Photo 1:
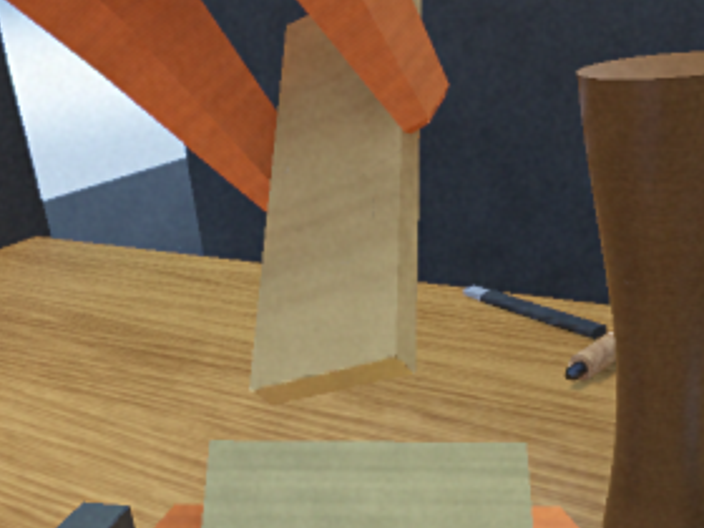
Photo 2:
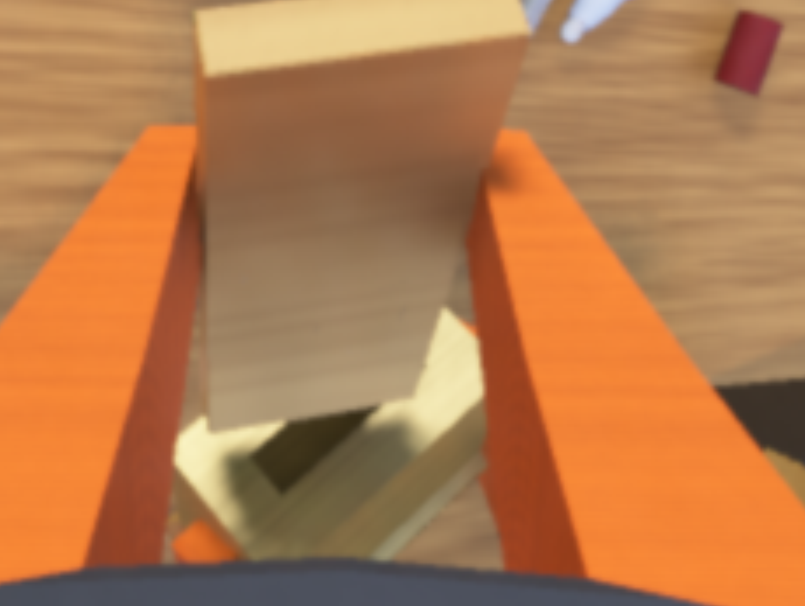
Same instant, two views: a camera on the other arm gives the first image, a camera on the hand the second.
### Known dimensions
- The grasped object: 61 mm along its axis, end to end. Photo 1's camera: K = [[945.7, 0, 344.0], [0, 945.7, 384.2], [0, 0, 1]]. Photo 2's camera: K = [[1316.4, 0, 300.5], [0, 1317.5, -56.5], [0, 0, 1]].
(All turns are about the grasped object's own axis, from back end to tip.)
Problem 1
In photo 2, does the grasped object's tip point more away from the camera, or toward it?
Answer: away
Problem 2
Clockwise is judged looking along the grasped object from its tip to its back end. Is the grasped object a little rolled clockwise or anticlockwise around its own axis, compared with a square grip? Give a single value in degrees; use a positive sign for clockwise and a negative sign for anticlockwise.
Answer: 12
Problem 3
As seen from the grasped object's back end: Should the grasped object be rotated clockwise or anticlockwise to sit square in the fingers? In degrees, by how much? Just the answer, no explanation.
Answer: clockwise, 12 degrees
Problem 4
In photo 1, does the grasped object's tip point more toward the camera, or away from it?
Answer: toward
